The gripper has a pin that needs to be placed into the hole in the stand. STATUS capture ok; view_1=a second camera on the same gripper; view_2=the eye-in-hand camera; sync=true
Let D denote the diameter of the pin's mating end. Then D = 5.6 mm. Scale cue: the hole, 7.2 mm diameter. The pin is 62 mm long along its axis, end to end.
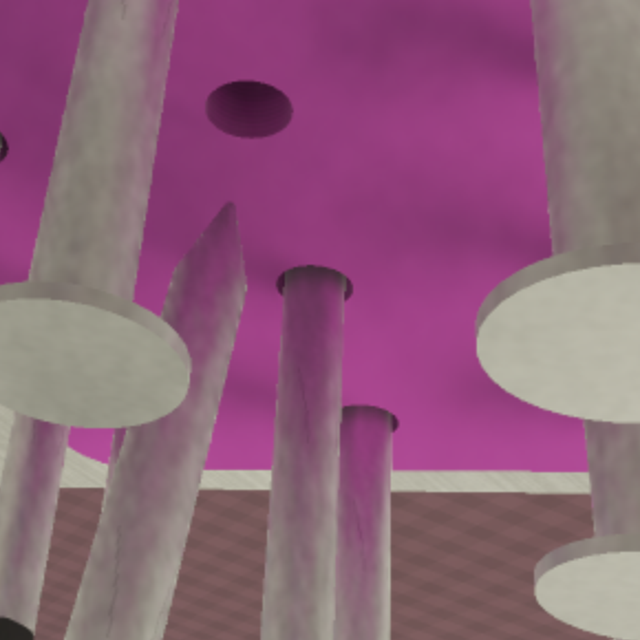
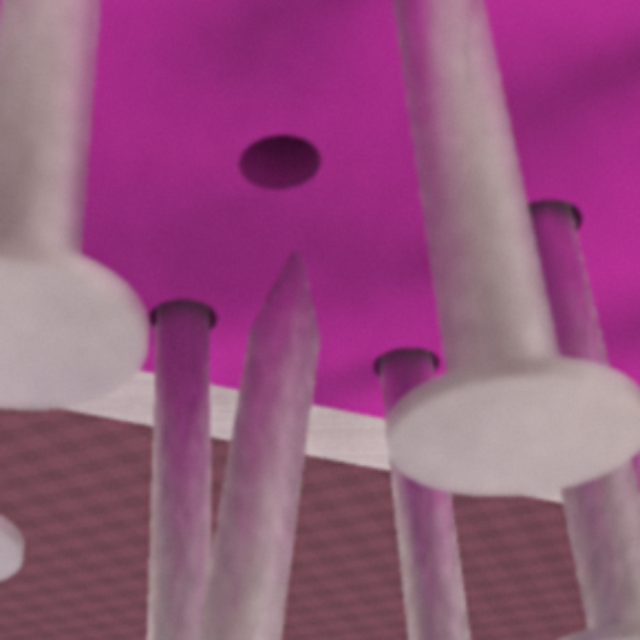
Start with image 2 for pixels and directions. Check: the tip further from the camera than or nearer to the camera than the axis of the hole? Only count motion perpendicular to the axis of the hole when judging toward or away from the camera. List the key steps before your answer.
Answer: Image 2: tip at (296, 252), hole at (279, 163)
Image 1: tip at (230, 205), hole at (248, 110)
Let g be the gap along the axis, d the offset away from image 2's camera, and s the offset to the right in image 2
s ≈ 1.0 mm
In image 2 it looks 7.6 mm out along the axis: 0.74 g + 0.67 d = 7.6
In image 1 it looks -0.7 mm across the axis (right is positive): -0.73 d + 0.68 s = -0.7
Solving: g = 8.6 mm, d = 1.9 mm
So: further
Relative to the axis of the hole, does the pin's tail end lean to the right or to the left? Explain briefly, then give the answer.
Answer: Tip at (296, 252)
30 mm back along its center line: (246, 589)
If it were straight, that would be at (317, 594)
The difference has a component of 70.9 px to the left
At about 14.5 px/mm, that's 70.9 / 14.5 = 4.9 mm
Its tail end leans asin(4.9 / 30) = 9° that way, so its tip points to the right
So: left
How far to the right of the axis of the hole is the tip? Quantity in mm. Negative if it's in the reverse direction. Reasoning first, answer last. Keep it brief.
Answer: Tip at (296, 252), hole at (279, 163)
Gap along the axis ≈ 8.5 mm
Pushed straight in, it lands at (292, 176)
Its miss has a component of 11.9 px to the right
Scale that way ≈ 11.5 px/mm
Offset = 11.9 / 11.5 = 1.0 mm
So: 1.0
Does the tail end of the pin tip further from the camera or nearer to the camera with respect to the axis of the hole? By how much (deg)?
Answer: 0°
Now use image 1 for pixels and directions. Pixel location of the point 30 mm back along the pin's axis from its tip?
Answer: (143, 526)
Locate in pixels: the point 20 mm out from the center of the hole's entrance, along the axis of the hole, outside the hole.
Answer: (228, 312)
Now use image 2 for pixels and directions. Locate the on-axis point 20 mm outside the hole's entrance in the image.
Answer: (289, 355)
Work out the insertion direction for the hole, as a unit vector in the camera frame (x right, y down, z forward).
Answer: [0.06, -0.81, 0.59]
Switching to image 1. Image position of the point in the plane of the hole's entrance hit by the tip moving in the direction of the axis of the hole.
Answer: (238, 125)
